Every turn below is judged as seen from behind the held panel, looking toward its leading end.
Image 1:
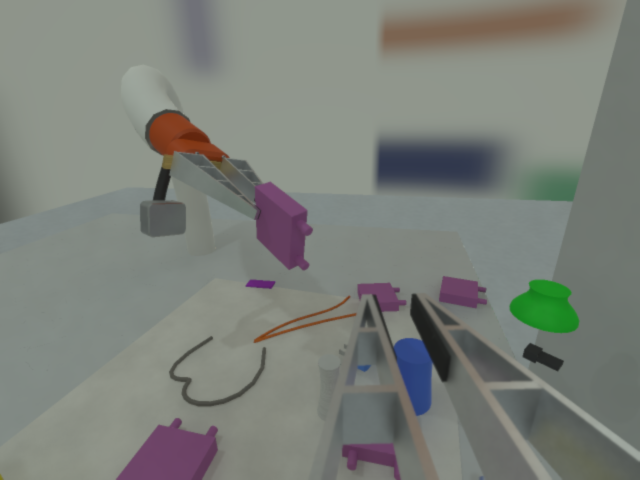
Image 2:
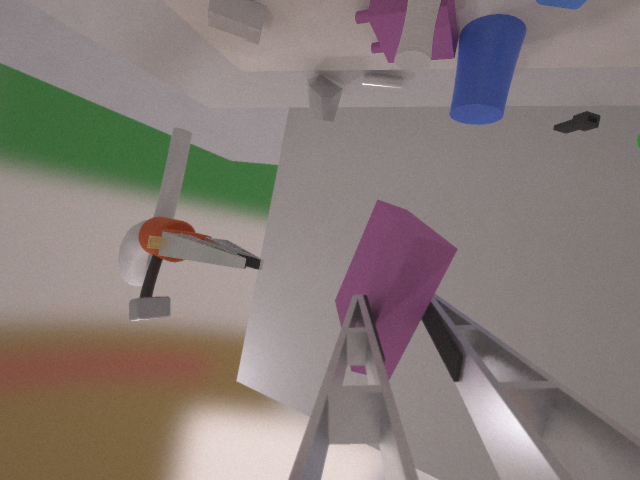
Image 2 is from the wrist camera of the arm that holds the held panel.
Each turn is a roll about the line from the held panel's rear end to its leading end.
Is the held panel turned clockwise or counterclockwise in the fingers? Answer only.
Clockwise
